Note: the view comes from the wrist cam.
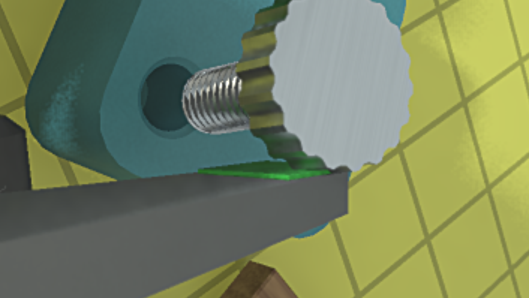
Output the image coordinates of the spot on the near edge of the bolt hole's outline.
(144, 94)

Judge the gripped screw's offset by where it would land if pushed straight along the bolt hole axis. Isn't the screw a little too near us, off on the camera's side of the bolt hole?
No

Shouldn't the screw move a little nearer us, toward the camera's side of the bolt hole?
Yes

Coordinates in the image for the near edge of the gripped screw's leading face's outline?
(180, 99)

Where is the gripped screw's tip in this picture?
(207, 102)

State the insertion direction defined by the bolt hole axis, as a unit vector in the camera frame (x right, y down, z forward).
[-0.66, -0.04, 0.75]

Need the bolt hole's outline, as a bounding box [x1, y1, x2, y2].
[144, 63, 203, 131]

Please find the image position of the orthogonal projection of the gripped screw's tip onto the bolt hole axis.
(192, 99)

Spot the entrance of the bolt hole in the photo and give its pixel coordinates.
(174, 97)

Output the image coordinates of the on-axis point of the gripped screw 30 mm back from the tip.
(313, 81)

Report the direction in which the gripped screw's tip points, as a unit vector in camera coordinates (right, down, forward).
[-0.65, 0.12, 0.75]

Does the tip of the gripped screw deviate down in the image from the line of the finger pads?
Yes

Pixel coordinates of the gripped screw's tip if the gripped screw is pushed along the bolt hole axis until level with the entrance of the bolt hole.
(190, 100)
